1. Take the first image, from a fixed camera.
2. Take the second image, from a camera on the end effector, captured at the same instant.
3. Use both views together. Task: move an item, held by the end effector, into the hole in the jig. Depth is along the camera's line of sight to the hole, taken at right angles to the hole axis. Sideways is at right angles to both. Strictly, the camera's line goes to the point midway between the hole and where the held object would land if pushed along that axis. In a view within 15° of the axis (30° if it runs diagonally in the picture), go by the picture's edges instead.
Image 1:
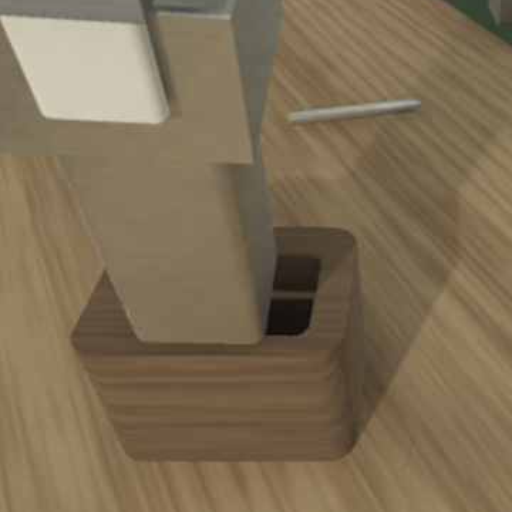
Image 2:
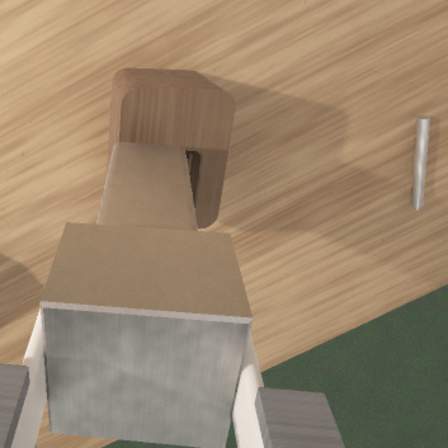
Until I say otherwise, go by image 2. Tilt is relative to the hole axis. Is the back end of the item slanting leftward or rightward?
It slants leftward.
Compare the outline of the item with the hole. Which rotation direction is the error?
Counterclockwise
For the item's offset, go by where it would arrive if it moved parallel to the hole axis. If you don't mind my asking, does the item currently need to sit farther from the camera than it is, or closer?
farther
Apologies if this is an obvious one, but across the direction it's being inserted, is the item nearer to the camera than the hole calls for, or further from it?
nearer
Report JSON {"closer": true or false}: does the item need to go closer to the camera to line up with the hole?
{"closer": false}
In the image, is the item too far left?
Yes
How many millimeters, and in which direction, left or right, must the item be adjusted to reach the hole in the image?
7.6 mm, right
